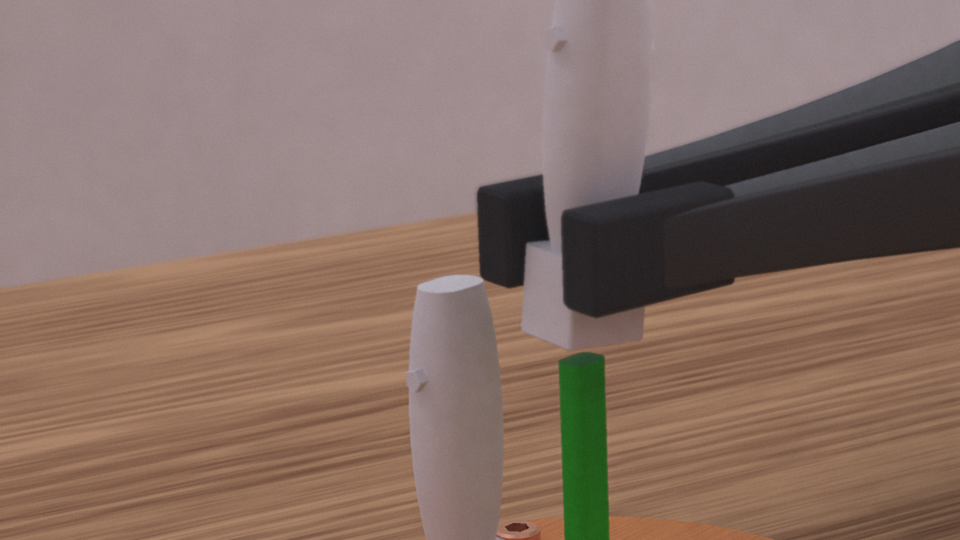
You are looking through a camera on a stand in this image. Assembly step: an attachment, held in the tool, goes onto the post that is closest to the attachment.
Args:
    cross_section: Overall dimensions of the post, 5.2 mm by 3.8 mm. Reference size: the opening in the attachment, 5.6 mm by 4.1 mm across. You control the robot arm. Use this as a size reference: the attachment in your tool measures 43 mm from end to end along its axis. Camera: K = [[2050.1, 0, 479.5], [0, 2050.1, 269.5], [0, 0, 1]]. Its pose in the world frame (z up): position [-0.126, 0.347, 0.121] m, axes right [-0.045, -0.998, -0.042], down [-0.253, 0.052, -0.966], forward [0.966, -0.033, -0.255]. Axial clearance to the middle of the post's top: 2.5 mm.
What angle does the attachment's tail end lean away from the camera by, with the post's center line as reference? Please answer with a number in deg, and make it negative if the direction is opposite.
2
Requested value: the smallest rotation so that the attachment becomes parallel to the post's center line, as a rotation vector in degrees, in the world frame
[-6, -1, 0]
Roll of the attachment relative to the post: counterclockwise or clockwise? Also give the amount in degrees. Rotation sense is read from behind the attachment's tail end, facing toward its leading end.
clockwise, 11°
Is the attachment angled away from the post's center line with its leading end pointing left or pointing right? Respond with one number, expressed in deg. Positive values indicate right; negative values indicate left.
-5
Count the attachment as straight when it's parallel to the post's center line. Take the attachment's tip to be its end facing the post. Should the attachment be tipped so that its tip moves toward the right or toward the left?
Its tip should move toward the right.
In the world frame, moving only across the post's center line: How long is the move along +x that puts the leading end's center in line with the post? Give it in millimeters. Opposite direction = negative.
0
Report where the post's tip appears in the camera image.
(581, 359)
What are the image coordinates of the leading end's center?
(581, 336)
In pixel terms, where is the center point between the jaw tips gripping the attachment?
(533, 250)
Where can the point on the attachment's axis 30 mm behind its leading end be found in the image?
(599, 67)
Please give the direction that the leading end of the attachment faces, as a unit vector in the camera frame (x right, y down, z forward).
[-0.05, 0.97, 0.23]
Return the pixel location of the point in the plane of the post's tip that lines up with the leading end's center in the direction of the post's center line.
(582, 358)
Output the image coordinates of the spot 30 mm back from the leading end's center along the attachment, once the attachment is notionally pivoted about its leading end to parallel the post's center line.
(573, 68)
